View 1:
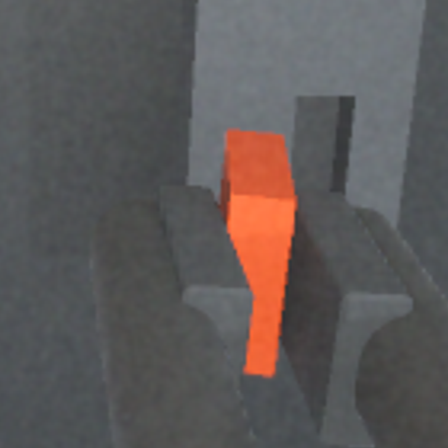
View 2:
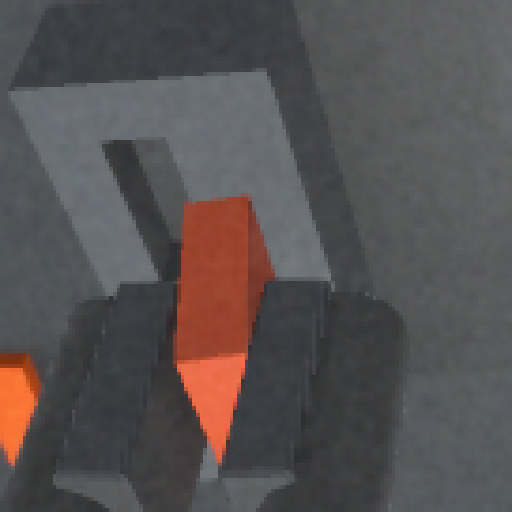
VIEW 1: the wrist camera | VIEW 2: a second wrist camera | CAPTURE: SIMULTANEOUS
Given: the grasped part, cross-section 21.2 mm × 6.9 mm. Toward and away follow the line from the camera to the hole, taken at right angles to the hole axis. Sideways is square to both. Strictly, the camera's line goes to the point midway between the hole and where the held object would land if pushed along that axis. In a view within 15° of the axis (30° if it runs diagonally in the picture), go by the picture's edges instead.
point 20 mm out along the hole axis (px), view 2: (124, 335)
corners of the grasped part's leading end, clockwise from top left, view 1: (226, 128), (283, 133), (264, 287), (210, 281)
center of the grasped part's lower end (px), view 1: (245, 209)
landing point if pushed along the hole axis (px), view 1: (233, 174)

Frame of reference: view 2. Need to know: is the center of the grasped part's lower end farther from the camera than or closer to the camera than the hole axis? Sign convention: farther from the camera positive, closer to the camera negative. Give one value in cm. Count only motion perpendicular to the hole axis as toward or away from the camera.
-0.57
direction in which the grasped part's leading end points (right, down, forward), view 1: [0.19, -0.28, 0.94]
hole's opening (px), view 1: (318, 171)
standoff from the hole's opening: 1.08 cm
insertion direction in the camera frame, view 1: [0.06, -0.35, 0.94]
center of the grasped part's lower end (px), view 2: (241, 266)

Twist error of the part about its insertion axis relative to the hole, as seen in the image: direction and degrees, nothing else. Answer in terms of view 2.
clockwise 2.4°

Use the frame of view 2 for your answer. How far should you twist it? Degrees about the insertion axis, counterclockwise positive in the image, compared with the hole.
+2.4
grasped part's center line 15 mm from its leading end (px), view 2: (238, 368)
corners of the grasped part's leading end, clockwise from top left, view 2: (184, 202), (249, 193), (291, 323), (233, 331)
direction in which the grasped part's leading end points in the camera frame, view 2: [-0.15, -0.75, 0.64]

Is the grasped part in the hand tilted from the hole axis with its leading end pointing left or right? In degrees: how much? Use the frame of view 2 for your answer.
left, 8.4 degrees

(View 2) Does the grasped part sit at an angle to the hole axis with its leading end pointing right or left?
left
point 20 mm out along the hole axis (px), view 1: (355, 242)
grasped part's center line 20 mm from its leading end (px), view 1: (251, 278)
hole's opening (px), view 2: (163, 213)
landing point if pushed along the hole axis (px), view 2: (256, 203)

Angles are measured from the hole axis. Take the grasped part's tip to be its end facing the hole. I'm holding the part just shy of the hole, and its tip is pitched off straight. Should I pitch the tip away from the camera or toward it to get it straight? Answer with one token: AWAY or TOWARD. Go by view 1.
TOWARD

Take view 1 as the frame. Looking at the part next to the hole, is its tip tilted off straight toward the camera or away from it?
Its tip is tilted off away from the camera.
